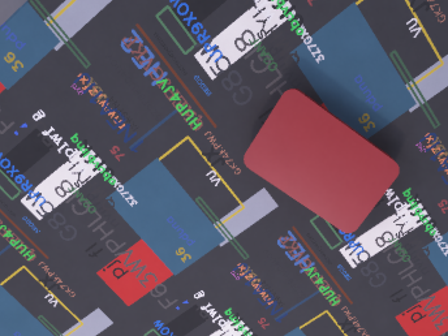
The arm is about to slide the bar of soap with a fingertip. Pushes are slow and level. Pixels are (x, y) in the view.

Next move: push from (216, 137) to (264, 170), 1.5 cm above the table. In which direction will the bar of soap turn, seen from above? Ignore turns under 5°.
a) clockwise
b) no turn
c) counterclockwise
c
